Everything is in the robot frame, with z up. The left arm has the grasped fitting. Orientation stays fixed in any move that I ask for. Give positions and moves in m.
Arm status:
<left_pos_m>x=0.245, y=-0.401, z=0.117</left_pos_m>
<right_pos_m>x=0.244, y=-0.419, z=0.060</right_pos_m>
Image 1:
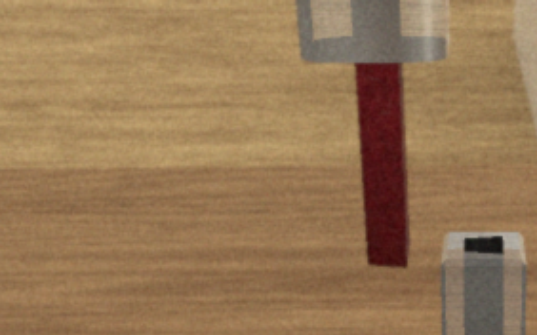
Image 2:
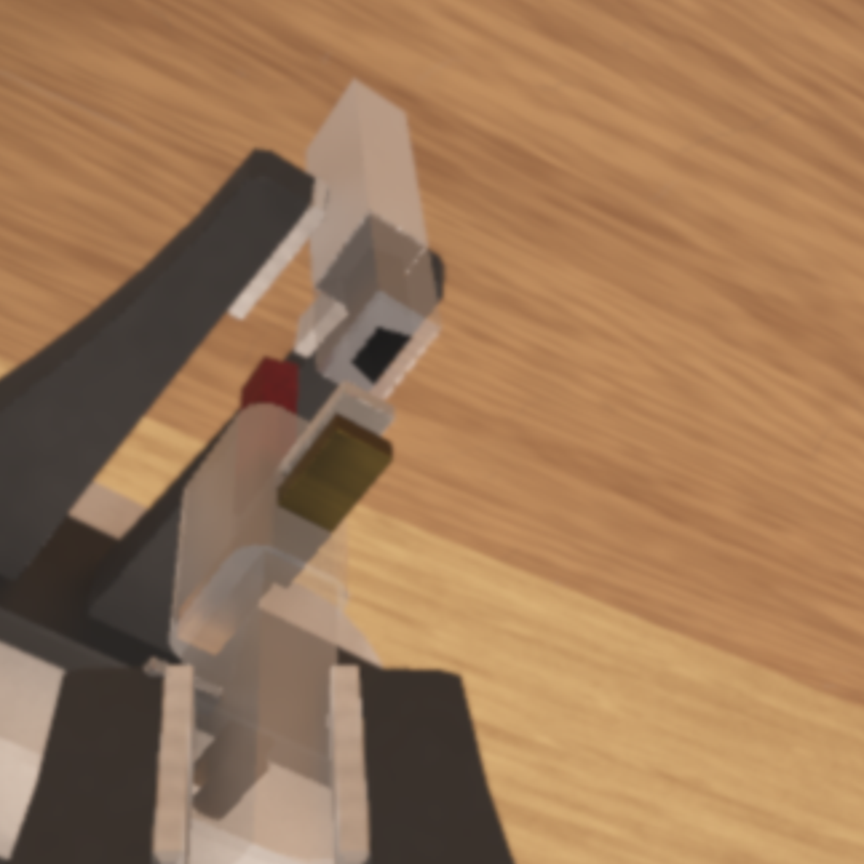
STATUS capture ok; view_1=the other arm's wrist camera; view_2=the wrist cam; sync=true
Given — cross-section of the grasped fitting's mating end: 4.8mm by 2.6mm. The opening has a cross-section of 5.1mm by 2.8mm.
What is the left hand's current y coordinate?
-0.401 m
